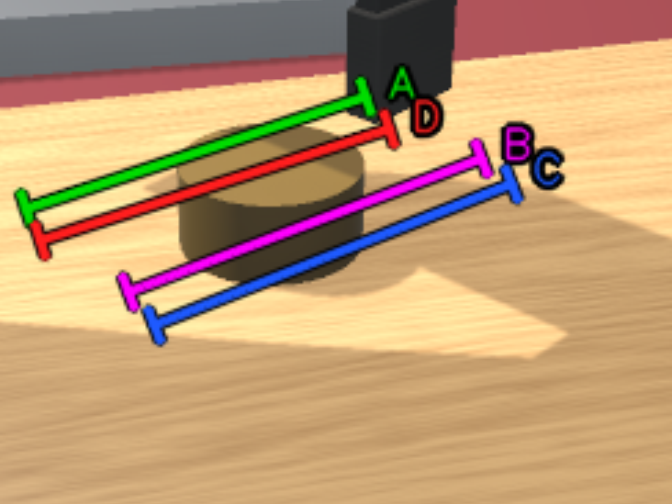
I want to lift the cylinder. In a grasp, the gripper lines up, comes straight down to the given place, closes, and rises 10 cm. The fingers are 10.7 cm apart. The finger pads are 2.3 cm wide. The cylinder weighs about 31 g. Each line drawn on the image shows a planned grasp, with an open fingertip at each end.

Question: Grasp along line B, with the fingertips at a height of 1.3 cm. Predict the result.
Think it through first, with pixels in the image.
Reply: Open fingertips: [128, 292] and [481, 158]
Way in: clear.
The fingers overlap it by 0.8 cm from their tips.
Width at the pads: 4.3 cm
Once gripped, the pads press on it about 20° from head-on.
Weight: about 31 g
Center of mass: [270, 201], 1.5 cm horizontally from the middle of where it's gripped
The pads can hold that.
Answer: It's held firmly, and lifts cleanly.
